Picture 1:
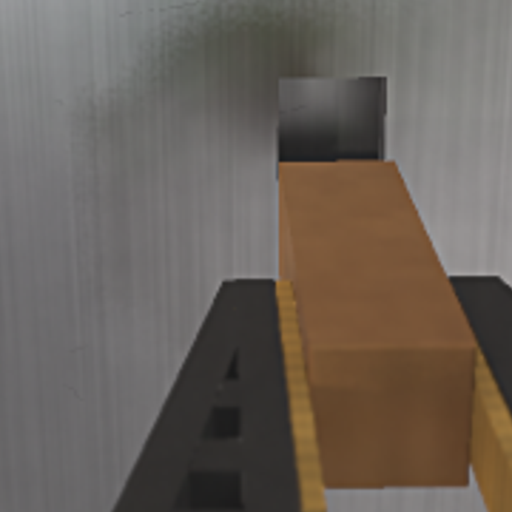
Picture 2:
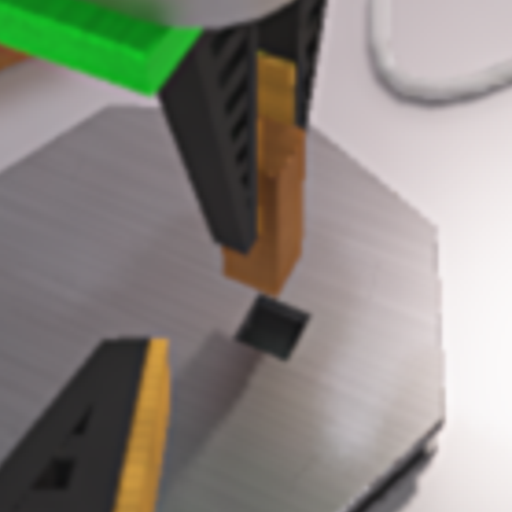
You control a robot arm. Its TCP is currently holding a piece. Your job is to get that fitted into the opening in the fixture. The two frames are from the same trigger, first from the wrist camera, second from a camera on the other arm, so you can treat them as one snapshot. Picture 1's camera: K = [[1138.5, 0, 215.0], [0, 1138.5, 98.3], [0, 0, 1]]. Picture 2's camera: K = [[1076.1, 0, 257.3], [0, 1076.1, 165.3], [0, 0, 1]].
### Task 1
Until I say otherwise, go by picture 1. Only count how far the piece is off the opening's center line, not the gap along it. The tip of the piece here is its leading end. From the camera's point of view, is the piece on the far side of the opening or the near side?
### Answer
The far side
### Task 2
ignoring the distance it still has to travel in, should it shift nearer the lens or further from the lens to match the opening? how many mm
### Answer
nearer the lens, 2.1 mm
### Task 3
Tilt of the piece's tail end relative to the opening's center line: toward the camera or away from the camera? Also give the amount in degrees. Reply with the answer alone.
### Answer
0.0°
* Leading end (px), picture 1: [335, 214]
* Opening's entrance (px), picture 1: [331, 129]
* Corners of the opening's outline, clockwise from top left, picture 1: [278, 78], [387, 77], [384, 179], [277, 180]
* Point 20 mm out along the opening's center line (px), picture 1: [352, 193]
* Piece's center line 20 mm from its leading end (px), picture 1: [360, 306]
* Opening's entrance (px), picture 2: [272, 326]
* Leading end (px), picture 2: [263, 265]
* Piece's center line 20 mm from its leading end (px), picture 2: [262, 203]
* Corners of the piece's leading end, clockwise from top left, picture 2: [250, 233], [302, 253], [277, 299], [223, 277]
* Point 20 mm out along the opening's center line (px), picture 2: [272, 273]
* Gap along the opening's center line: 18.9 mm
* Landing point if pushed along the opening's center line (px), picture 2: [264, 316]
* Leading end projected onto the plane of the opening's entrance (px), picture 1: [318, 151]
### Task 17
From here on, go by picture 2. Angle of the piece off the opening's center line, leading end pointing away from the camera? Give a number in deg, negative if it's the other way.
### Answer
0.0
